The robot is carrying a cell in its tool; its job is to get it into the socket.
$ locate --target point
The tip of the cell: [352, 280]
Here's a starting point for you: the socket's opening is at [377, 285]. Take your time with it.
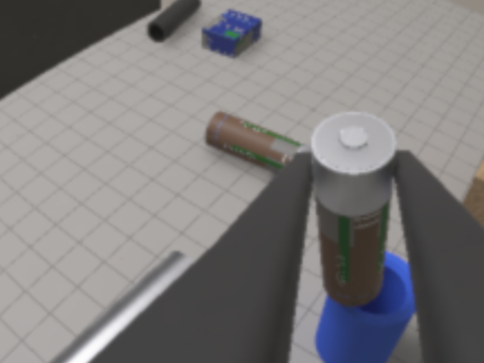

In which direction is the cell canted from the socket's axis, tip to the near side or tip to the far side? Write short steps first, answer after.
Tip at [352, 280]
50 mm back along its center line: [353, 191]
If it were straight, that would be at [385, 179]
The difference has a component of 19.5 px to the near side
At about 2.5 px/mm, that's 19.5 / 2.5 = 7.8 mm
Its top leans asin(7.8 / 50) = 9° that way, so its tip points to the far side
=> Far side
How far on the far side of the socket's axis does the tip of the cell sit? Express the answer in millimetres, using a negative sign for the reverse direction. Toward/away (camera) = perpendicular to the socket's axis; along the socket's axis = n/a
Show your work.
Tip at [352, 280], socket at [377, 285]
Gap along the axis ≈ 6.5 mm
Pushed straight in, it lands at [349, 290]
Its miss has a component of 14.5 px to the near side
Scale that way ≈ 2.22 px/mm
Offset = 14.5 / 2.22 = 6.5 mm
=> -6.5
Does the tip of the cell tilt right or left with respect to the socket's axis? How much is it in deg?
Right, 8 degrees
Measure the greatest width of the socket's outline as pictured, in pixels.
63 px
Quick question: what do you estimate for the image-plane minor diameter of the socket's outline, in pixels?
50 px
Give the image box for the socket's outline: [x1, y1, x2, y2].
[346, 260, 407, 311]
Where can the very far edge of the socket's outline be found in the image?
[385, 262]
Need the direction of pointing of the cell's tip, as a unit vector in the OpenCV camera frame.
[0.03, 0.63, 0.78]
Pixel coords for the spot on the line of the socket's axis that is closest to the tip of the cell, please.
[381, 275]
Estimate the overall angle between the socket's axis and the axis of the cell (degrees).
12 degrees
